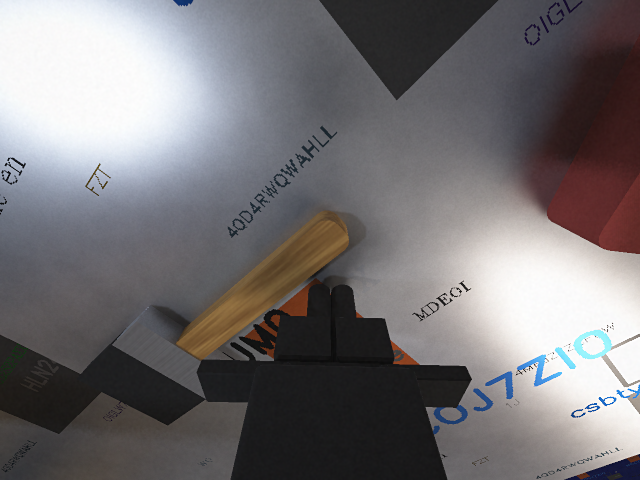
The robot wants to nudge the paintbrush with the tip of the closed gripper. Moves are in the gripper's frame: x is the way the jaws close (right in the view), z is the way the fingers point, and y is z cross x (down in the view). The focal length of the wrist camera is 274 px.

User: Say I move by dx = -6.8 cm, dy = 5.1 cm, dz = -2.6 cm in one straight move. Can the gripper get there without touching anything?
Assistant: Yes

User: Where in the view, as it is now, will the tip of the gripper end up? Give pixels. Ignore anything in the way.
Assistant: (201, 398)

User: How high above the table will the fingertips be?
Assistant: 2.9 cm

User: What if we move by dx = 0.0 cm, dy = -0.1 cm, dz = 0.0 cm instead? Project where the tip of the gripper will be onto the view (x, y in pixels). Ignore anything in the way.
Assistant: (330, 297)

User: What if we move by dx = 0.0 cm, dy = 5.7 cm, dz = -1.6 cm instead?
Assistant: (326, 389)
